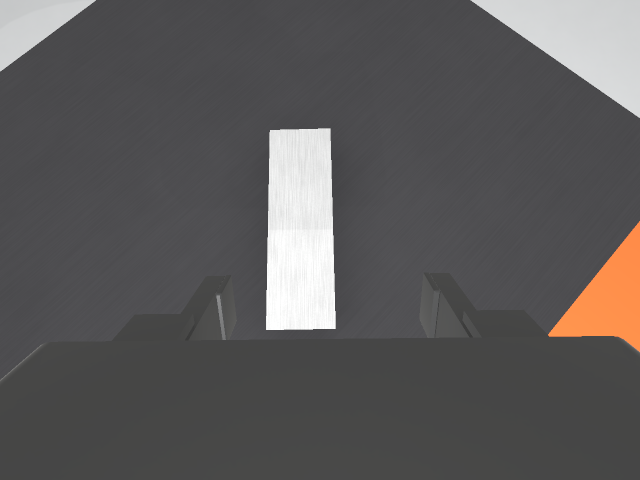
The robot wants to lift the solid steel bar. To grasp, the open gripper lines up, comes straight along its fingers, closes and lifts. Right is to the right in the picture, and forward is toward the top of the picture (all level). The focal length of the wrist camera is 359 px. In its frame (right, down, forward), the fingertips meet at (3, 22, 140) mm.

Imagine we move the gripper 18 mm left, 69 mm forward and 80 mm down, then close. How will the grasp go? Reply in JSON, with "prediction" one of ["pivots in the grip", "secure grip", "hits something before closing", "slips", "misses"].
{"prediction": "secure grip"}

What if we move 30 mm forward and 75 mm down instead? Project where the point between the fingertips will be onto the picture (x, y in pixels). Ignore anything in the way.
(327, 258)

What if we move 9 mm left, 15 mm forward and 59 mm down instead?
(312, 278)

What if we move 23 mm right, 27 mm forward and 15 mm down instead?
(378, 238)

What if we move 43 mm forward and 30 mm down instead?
(326, 214)

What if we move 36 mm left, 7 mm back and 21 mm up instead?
(219, 311)

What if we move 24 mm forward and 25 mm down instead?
(327, 251)

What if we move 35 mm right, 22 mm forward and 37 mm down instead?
(397, 258)
